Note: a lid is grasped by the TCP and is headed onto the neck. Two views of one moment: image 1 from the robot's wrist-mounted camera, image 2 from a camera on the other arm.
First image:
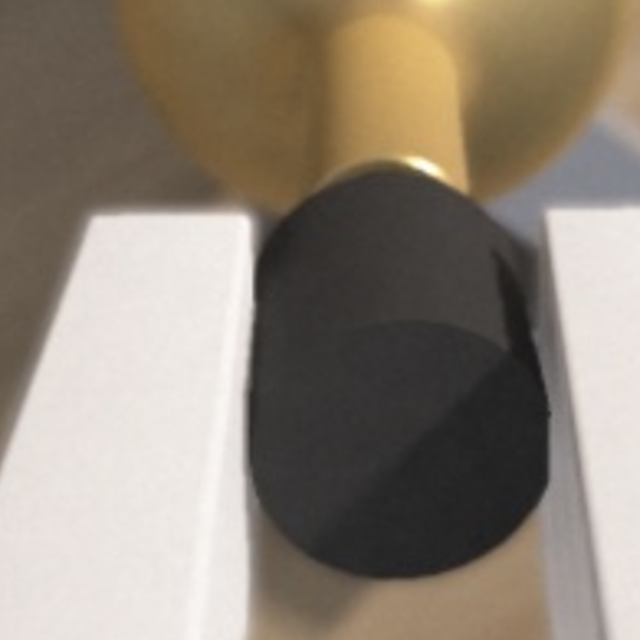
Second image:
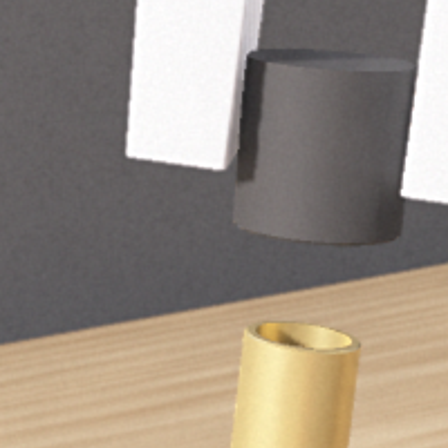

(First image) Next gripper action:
Tilt the lid's tail end 2 degrees left, pivoting on its leading end. Move the lid 2 mm farther from the camera. Then push it straight on.
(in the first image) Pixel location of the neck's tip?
(385, 234)
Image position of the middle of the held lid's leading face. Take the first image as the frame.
(384, 290)
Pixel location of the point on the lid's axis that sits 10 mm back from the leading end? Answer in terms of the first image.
(397, 399)
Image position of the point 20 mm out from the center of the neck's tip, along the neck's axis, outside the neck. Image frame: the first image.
(392, 443)
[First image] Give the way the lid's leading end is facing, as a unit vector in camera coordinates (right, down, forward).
[-0.08, -0.30, 0.95]
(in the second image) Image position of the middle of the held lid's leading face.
(317, 228)
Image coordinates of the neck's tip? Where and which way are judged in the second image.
(303, 335)
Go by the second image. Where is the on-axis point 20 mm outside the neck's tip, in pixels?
(331, 107)
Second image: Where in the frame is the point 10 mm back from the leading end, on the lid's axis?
(326, 111)
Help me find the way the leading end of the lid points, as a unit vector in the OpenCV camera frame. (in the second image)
[-0.06, 0.99, 0.14]
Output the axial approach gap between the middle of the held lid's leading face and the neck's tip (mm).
10 mm
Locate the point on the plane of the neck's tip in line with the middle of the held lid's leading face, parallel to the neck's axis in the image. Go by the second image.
(303, 342)
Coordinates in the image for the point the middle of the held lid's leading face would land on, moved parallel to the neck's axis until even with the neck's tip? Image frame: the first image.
(381, 198)
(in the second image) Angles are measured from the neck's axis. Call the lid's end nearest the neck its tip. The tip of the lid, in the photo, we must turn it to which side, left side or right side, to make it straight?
left
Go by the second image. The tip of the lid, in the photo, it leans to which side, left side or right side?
right
